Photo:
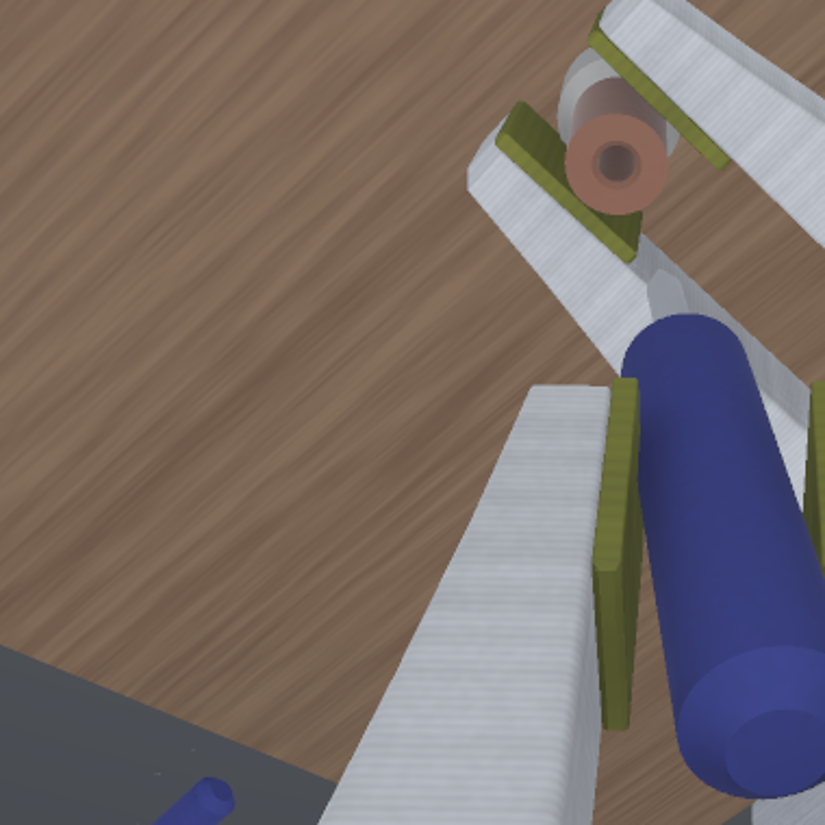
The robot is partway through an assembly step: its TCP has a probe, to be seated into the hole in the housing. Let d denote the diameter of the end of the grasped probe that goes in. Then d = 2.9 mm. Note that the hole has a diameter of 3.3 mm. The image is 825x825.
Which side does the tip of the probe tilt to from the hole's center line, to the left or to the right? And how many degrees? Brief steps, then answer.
Tip at [659, 271]
50 mm back along its center line: [746, 616]
If it were straight, that would be at [667, 616]
The difference has a component of 78.9 px to the right
At about 19.3 px/mm, that's 78.9 / 19.3 = 4.1 mm
Its back end leans asin(4.1 / 50) = 5° that way, so its tip points to the left
Answer: left, 5°

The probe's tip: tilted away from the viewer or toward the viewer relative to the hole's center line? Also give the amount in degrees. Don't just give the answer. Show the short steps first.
Tip at [659, 271]
50 mm back along its center line: [746, 616]
If it were straight, that would be at [667, 616]
The difference has a component of 1.0 px away from the viewer
At about 16.01 px/mm, that's 1.0 / 16.01 = 0.1 mm
Its back end leans asin(0.1 / 50) = 0° that way
Answer: 0°

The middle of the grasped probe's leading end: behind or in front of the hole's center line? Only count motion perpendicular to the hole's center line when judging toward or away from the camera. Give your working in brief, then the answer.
Tip at [659, 271], hole at [616, 165]
Gap along the axis ≈ 10.6 mm
Pushed straight in, it lands at [658, 229]
Its miss has a component of 62.4 px away from the viewer
Scale that way ≈ 10.96 px/mm
Offset = 62.4 / 10.96 = 5.7 mm
Answer: behind

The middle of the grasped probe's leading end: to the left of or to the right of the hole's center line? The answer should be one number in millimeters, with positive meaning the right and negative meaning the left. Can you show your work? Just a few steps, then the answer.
Tip at [659, 271], hole at [616, 165]
Gap along the axis ≈ 10.6 mm
Pushed straight in, it lands at [658, 229]
Its miss has a component of 43.2 px to the right
Scale that way ≈ 11.34 px/mm
Offset = 43.2 / 11.34 = 3.8 mm
Answer: +3.8
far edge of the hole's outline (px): [616, 183]
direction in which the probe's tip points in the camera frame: [-0.13, -0.48, 0.87]
